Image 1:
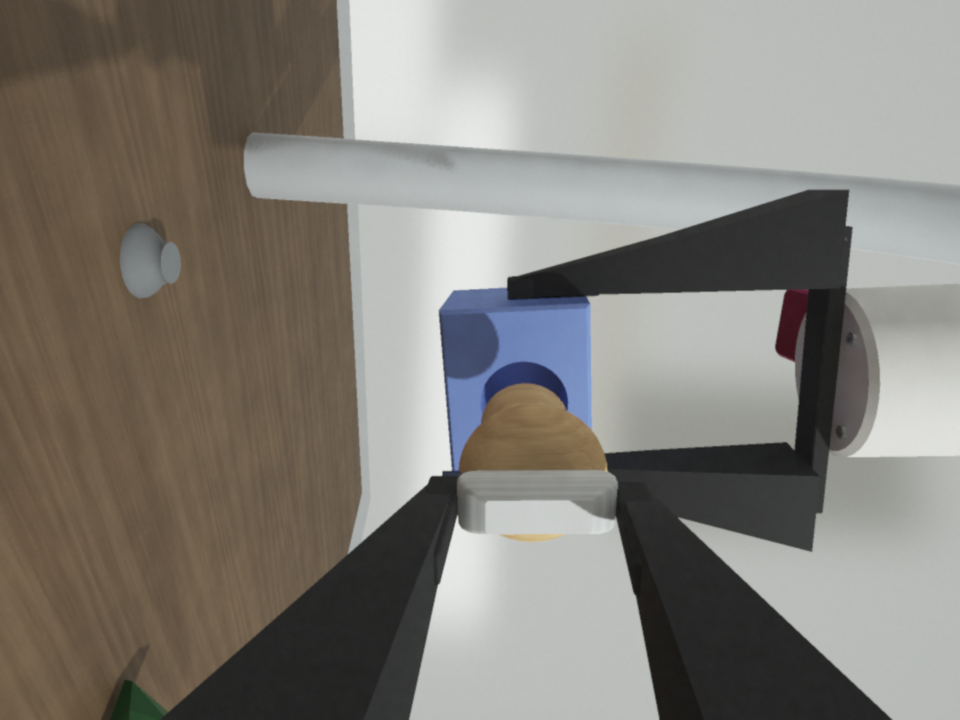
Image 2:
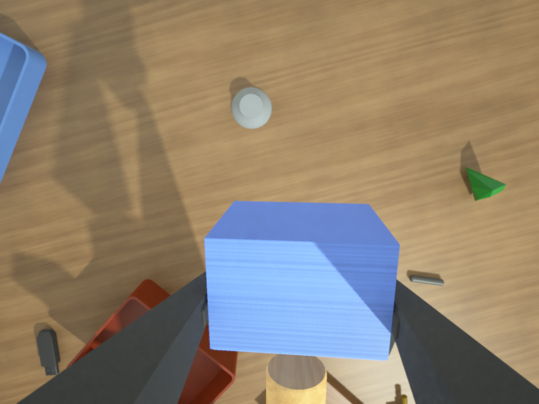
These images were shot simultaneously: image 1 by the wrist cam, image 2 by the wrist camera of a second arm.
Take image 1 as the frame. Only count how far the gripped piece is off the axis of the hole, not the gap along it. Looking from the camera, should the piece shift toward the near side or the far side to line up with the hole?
Far side

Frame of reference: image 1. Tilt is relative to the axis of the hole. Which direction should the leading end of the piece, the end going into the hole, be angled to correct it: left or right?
right

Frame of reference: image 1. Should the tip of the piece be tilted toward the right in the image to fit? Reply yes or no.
yes

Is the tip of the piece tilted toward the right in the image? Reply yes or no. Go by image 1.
no
